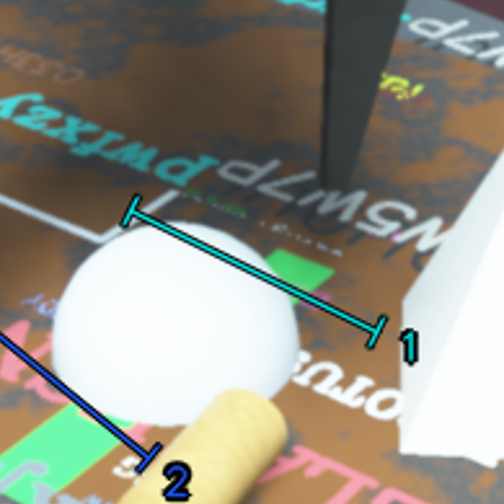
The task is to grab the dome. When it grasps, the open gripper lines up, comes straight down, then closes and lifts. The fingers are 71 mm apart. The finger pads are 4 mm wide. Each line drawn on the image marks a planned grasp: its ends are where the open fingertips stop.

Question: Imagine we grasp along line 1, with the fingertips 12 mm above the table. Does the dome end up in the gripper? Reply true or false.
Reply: false
